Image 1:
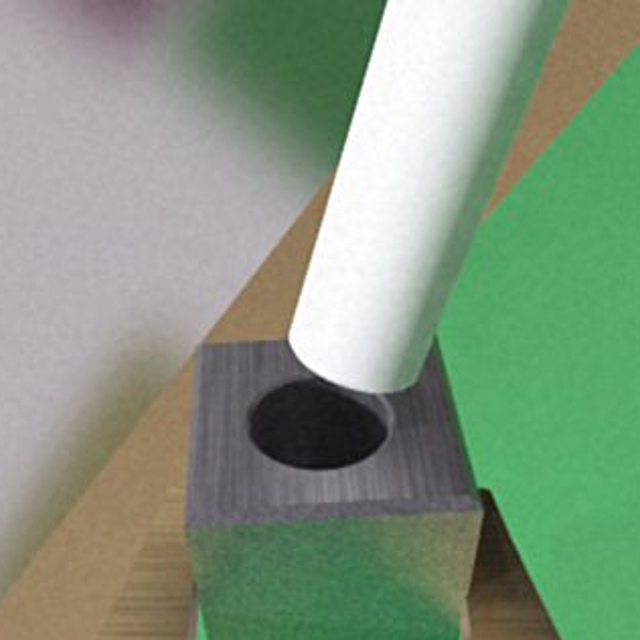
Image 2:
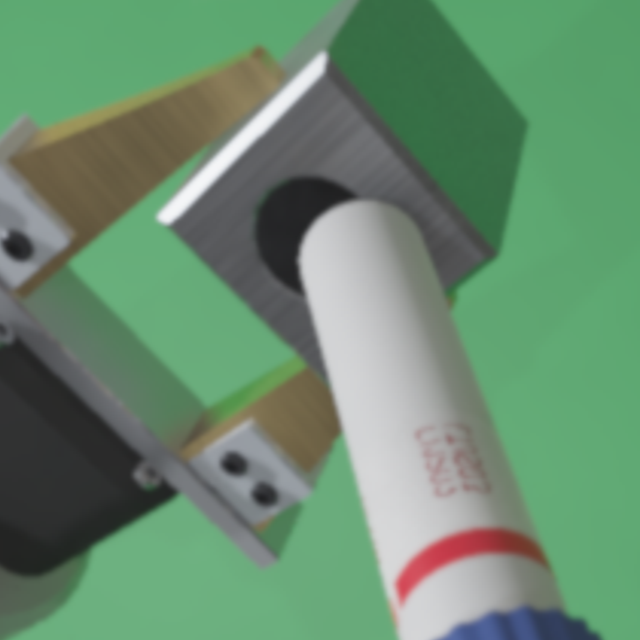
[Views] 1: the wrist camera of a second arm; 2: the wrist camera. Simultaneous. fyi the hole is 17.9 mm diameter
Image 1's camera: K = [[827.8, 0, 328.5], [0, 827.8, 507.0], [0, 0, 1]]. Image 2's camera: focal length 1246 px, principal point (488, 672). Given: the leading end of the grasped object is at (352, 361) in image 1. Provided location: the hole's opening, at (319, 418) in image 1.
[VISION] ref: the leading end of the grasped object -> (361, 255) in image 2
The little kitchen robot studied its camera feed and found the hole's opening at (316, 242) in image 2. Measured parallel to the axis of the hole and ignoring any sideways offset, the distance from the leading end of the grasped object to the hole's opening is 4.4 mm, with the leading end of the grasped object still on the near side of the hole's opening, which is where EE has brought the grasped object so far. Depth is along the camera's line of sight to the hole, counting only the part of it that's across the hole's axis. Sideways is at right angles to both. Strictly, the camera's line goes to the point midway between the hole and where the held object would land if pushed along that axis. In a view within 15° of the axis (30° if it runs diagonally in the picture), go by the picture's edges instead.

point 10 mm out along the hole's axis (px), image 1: (318, 354)
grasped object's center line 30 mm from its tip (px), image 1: (437, 117)
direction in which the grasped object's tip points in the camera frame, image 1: [-0.29, 0.78, 0.56]
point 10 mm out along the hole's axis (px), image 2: (301, 273)
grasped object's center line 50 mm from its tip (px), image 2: (439, 492)
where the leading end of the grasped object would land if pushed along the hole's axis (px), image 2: (367, 242)
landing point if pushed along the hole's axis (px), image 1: (351, 388)
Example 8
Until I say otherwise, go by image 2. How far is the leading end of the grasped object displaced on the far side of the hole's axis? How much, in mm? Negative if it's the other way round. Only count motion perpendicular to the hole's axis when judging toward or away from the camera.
-3.6
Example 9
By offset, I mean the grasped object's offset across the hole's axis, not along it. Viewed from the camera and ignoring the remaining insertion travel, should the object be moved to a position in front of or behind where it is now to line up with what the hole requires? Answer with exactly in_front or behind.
behind
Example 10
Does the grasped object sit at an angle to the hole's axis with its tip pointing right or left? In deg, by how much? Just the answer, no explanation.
left, 21°
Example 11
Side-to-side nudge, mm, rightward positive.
-6.4 mm
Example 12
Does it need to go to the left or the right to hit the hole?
left
